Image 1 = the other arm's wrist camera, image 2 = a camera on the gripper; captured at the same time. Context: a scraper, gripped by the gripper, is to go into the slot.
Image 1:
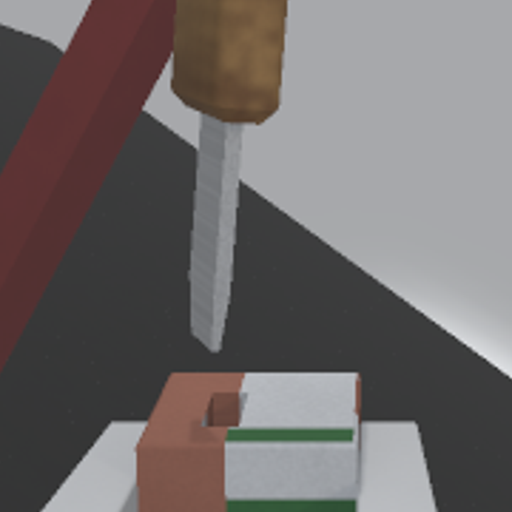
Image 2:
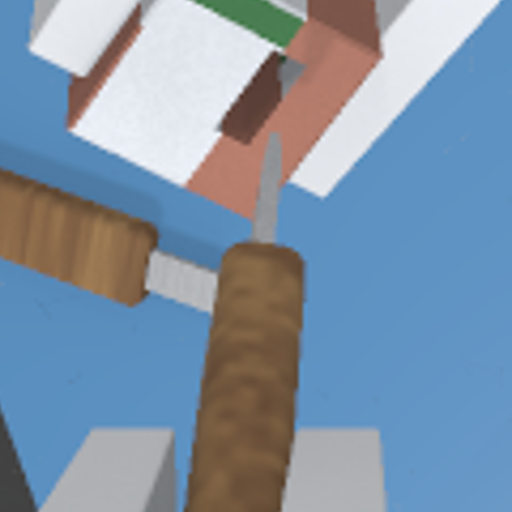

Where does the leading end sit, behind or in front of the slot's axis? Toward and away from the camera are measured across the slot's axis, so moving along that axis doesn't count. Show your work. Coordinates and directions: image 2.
Image 2: leading end at [269, 163], slot at [260, 98]
Image 1: leading end at [205, 341], slot at [225, 409]
Let g be the gap along the axis, d the offset away from image 2's camera, and s the offset to the right in image 2
s ≈ 0.7 mm
In image 2 it looks 7.9 mm out along the axis: 0.54 g + 0.84 d = 7.9
In image 1 it looks 9.0 mm out along the axis: 0.94 g + 0.29 d - 0.16 s = 9.0
Solving: g = 8.5 mm, d = 4.0 mm
So: behind
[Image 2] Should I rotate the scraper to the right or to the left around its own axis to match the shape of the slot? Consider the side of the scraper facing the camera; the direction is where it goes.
right
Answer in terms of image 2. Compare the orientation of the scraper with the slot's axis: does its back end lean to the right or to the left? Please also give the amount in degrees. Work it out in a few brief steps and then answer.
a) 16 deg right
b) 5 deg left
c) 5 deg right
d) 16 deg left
Leading end at [269, 163]
50 mm back along its center line: [241, 436]
If it were straight, that would be at [289, 445]
The difference has a component of 47.2 px to the left
At about 10.03 px/mm, that's 47.2 / 10.03 = 4.7 mm
Its back end leans asin(4.7 / 50) = 5° that way, so its leading end points to the right
So: b
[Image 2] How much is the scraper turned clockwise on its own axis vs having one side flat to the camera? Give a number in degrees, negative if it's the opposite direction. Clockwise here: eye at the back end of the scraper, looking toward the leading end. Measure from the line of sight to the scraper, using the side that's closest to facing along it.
3
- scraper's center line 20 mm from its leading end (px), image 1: [215, 193]
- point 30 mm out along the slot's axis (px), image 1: [219, 186]
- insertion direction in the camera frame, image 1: [0.00, 0.98, 0.22]
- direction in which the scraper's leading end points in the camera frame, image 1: [-0.09, 0.98, 0.19]
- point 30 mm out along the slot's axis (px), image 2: [269, 244]
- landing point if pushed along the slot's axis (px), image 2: [267, 124]
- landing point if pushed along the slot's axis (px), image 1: [206, 402]
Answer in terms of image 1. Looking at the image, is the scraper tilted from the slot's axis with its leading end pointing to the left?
yes
